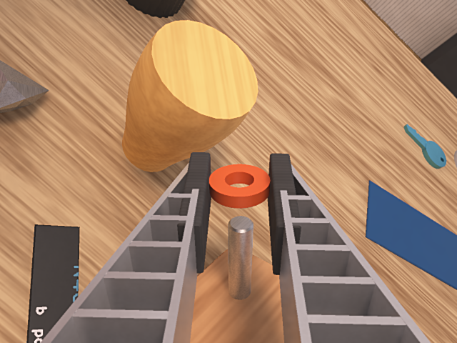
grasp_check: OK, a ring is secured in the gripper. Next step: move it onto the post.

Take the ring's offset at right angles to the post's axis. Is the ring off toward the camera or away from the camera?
toward the camera
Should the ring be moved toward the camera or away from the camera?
away from the camera
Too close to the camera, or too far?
Too close.
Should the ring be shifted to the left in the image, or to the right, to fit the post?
It should be shifted to the right.
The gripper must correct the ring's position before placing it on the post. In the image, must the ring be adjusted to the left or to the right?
To the right
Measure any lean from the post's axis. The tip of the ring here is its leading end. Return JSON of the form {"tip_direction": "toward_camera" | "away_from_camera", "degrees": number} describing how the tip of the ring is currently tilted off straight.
{"tip_direction": "toward_camera", "degrees": 3}
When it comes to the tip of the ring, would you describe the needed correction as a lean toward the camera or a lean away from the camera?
Away
